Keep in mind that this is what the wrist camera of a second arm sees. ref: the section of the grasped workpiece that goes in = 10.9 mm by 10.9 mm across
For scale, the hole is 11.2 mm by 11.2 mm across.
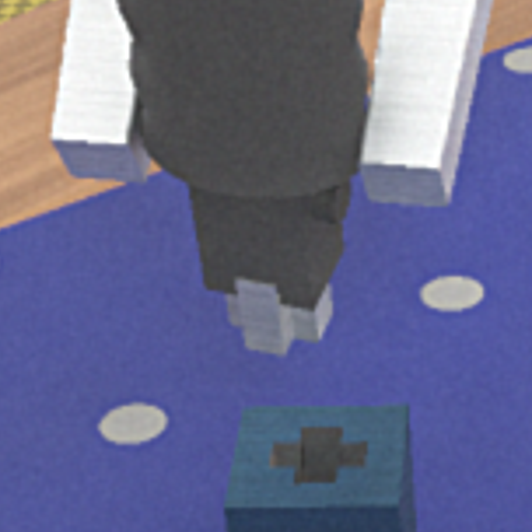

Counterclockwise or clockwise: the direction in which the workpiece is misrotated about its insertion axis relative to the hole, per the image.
clockwise

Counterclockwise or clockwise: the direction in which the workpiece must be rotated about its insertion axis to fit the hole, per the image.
counterclockwise

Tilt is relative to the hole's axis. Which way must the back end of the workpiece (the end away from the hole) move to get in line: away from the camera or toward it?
Away from the camera

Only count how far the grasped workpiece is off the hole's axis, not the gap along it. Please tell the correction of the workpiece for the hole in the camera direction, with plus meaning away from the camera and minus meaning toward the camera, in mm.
-9 mm

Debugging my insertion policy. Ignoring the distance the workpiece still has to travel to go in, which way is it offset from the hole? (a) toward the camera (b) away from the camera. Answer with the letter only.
b

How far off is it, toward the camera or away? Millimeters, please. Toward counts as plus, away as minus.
-9 mm

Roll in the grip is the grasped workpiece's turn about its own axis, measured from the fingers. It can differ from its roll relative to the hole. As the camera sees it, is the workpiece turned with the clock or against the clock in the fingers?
with

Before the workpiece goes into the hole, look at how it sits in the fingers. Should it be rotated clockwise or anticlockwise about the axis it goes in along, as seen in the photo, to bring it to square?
It should be rotated anticlockwise.

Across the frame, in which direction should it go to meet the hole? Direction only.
right

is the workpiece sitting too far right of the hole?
no

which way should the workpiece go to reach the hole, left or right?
right
